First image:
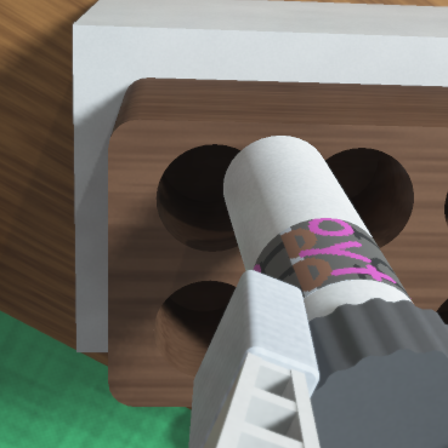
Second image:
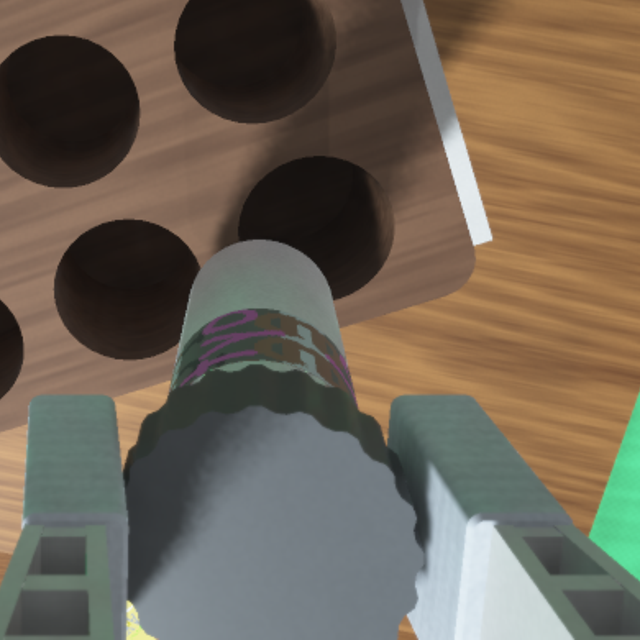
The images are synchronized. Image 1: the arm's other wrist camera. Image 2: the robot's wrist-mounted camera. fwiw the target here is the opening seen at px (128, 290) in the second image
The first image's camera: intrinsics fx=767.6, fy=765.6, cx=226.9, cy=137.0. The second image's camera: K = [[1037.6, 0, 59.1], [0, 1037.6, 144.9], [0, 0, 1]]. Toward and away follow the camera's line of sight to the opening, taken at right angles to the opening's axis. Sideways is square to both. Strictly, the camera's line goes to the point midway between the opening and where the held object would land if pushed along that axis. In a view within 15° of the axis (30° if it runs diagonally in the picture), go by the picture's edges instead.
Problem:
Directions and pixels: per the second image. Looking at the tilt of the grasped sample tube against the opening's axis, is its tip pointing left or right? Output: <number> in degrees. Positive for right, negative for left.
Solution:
6
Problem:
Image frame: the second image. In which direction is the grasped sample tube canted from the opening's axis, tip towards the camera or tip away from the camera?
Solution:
away
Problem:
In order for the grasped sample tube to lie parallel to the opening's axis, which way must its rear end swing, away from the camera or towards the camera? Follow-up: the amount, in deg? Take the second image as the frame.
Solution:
6 degrees away
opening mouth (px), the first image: [358, 201]
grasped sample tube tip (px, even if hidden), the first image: [275, 183]
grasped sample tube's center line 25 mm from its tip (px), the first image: [300, 237]
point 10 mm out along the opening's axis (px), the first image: [367, 216]
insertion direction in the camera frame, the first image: [-0.06, -0.27, 0.96]
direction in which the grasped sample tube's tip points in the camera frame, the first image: [-0.14, -0.38, 0.91]
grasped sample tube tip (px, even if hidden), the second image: [260, 306]
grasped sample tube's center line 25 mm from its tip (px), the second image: [260, 357]
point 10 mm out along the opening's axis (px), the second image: [128, 312]
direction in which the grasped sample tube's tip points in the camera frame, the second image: [0.19, -0.15, 0.97]
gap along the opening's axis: 8 mm
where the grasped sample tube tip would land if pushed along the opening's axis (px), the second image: [254, 289]
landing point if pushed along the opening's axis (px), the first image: [271, 172]
